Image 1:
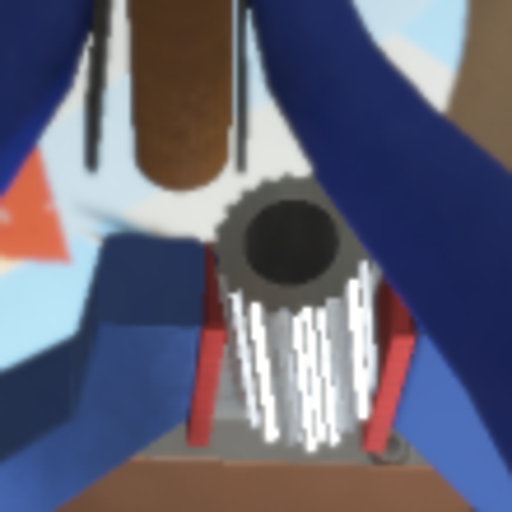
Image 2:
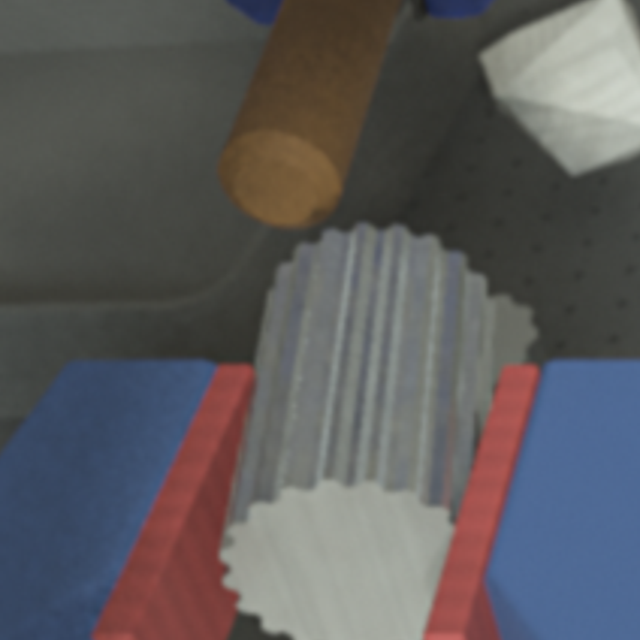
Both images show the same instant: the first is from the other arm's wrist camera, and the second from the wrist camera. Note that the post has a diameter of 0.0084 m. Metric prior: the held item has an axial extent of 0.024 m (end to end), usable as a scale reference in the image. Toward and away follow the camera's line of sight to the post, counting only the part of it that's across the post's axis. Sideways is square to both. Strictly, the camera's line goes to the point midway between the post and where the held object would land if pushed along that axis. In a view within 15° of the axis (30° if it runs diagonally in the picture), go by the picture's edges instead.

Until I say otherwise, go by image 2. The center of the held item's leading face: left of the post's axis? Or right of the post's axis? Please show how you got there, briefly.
Leading end at (384, 312), post at (275, 192)
Gap along the axis ≈ 13.7 mm
Pushed straight on, it lands at (415, 192)
Its miss has a component of 134.0 px right
Scale that way ≈ 15.03 px/mm
Offset = 134.0 / 15.03 = 8.9 mm
Answer: right
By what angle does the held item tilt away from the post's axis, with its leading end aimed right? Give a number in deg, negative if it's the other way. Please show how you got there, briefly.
Leading end at (384, 312)
20 mm back along its center line: (360, 522)
If it were straight, that would be at (328, 525)
The difference has a component of 28.7 px right
At about 17.99 px/mm, that's 28.7 / 17.99 = 1.6 mm
Its back end leans asin(1.6 / 20) = 5° that way, so its leading end points left
Answer: -5
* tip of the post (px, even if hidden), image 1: (181, 158)
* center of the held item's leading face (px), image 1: (291, 241)
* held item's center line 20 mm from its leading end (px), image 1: (303, 355)
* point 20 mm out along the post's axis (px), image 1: (183, 285)
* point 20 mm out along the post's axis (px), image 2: (210, 374)
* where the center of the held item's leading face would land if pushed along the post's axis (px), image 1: (295, 152)
